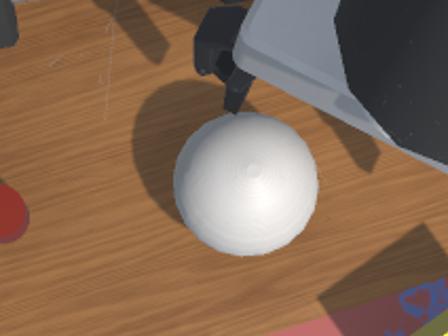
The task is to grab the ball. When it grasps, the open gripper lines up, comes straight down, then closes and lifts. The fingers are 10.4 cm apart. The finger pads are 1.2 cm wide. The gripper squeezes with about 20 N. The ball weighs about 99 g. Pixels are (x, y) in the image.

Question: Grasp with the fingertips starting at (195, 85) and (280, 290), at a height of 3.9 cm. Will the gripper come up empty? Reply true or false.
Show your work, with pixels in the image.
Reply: Way in: clear.
The fingers overlap it by 2.9 cm from their tips.
Width at the pads: 6.6 cm
Once gripped, the pads press on it about 10° from head-on.
Weight: about 99 g
Center of mass: (245, 183), 0.5 cm horizontally from the middle of where it's gripped
The pads can hold that.
Answer: false
